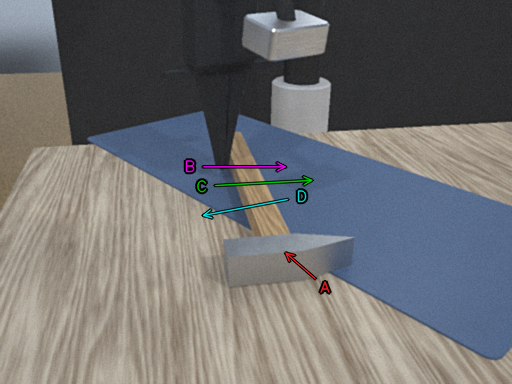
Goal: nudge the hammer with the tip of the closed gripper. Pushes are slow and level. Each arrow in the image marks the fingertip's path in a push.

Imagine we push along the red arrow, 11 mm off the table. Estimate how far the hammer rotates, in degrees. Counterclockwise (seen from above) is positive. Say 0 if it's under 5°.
0
